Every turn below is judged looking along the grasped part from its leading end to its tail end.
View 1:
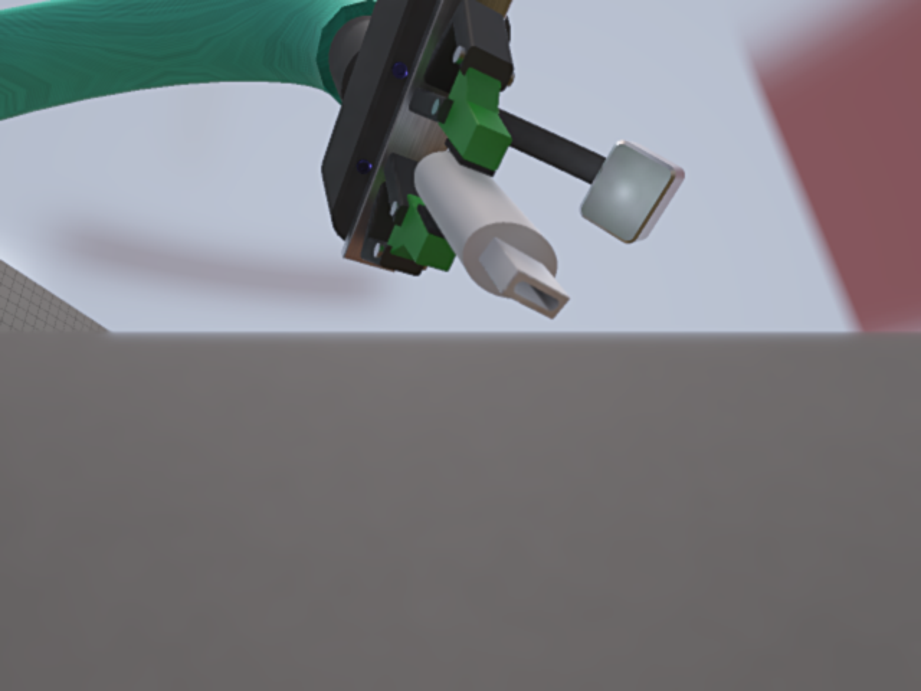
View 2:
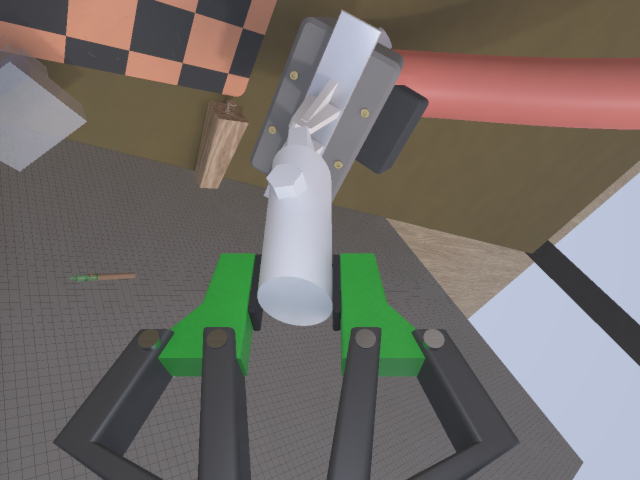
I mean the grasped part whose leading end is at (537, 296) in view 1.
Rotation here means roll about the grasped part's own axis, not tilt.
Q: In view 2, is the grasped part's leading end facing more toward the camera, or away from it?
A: away
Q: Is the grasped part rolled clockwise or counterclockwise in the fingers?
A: clockwise
